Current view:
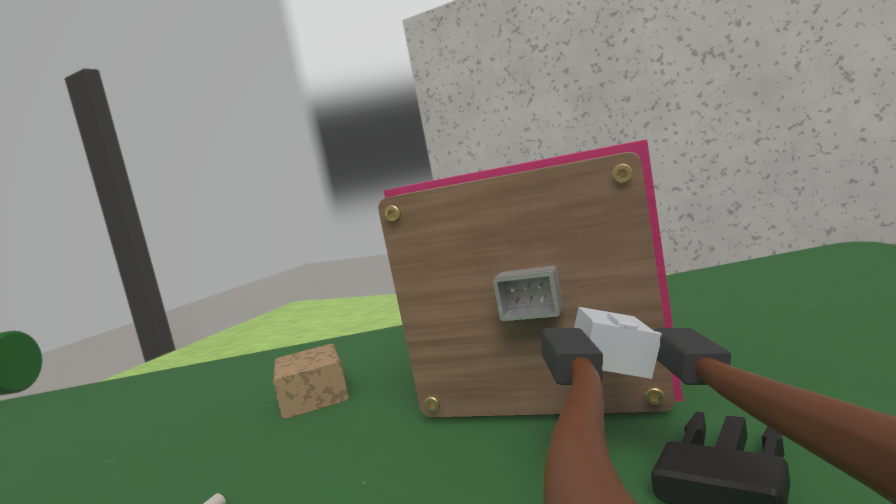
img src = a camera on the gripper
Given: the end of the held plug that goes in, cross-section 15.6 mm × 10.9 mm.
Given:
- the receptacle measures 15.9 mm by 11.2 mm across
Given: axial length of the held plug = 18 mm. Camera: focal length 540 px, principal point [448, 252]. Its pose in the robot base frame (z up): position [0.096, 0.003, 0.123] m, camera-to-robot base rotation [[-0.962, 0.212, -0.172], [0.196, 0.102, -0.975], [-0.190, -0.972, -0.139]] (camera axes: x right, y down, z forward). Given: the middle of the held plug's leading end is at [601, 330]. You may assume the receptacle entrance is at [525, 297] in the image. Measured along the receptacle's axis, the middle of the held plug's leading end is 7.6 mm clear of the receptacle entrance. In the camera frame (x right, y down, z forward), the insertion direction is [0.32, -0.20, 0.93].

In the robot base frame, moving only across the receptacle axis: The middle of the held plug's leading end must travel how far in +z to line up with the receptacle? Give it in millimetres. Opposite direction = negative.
9.6

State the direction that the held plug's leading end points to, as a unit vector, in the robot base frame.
[-0.20, -0.98, -0.01]

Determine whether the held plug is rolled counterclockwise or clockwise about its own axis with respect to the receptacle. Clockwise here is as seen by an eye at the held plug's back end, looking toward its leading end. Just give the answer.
Clockwise

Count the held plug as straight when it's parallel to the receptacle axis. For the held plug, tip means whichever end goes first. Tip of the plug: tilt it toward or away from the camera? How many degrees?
Toward, 11°

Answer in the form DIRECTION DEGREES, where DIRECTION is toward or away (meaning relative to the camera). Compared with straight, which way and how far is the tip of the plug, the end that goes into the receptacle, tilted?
away 11

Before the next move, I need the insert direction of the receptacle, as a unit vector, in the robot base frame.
[-0.51, -0.86, 0.00]

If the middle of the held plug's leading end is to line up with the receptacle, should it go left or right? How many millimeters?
Left, 23.3 mm

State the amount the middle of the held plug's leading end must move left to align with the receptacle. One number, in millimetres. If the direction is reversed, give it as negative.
23.3

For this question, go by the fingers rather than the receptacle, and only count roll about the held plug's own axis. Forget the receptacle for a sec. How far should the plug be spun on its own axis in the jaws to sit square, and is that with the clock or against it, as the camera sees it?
10 degrees against the clock

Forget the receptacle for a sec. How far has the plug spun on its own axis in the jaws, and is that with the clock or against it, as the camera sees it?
10 degrees with the clock

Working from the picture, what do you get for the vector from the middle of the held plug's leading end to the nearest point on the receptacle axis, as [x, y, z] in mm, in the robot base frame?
[18.3, -10.9, 9.6]

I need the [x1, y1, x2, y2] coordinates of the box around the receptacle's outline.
[497, 276, 555, 317]

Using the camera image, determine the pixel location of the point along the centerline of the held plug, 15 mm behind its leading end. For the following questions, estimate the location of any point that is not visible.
[618, 346]

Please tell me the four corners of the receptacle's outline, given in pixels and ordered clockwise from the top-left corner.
[497, 282], [549, 276], [555, 312], [503, 317]

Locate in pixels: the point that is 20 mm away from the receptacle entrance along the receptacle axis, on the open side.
[511, 317]

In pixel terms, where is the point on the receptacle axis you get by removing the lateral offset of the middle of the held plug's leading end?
[520, 304]

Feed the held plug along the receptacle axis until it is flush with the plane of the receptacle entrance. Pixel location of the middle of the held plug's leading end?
[603, 321]

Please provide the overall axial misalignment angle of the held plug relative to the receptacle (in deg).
19°
